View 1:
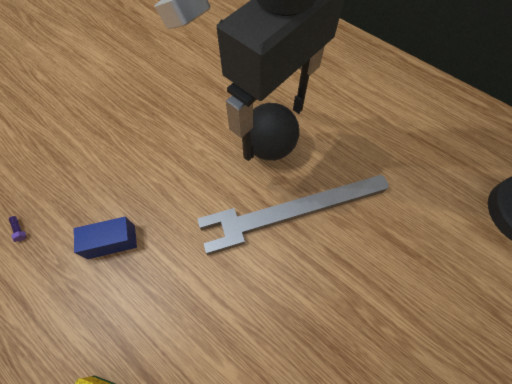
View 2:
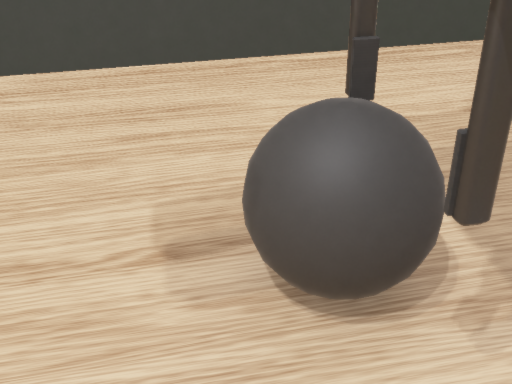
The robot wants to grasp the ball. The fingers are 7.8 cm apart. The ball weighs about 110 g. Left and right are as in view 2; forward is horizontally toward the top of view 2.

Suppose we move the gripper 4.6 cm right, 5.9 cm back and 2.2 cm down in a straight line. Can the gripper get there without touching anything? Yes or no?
No
